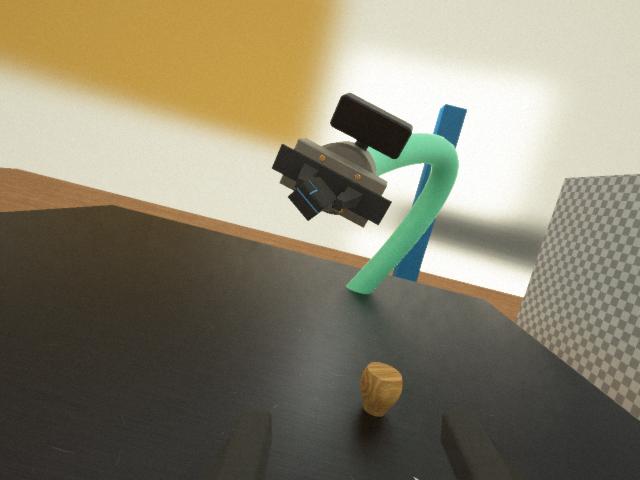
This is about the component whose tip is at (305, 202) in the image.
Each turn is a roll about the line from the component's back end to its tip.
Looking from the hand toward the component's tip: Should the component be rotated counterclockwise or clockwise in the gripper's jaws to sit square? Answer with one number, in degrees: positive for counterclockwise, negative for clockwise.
-22
